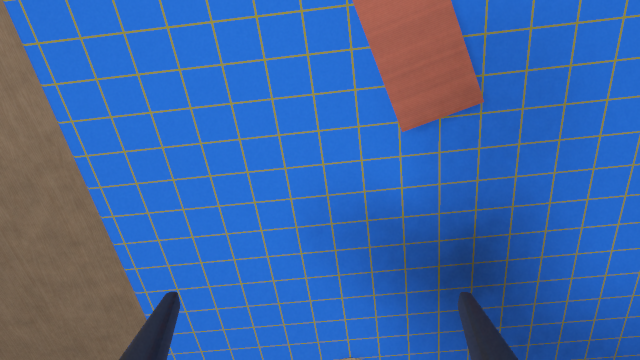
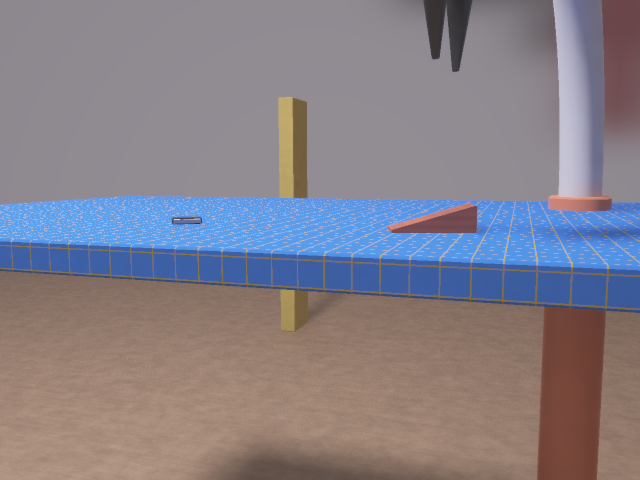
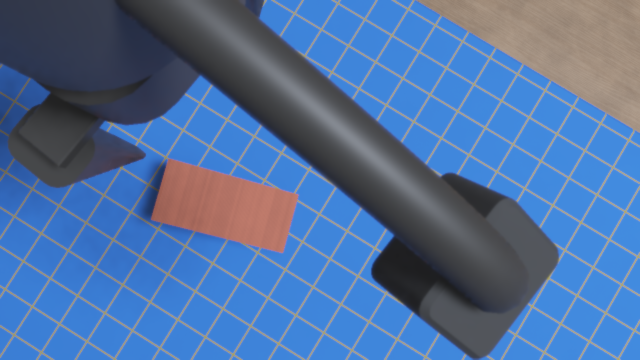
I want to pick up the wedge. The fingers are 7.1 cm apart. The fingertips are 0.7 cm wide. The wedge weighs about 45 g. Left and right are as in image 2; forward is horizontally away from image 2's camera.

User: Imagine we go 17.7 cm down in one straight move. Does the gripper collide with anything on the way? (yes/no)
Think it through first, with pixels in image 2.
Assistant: Path of the gripper's tip: (446, 65) to (442, 259)
Height above the table: 15.5 cm to -2.2 cm
After 13.5 cm, a finger hits the wedge at (455, 211).
Answer: yes
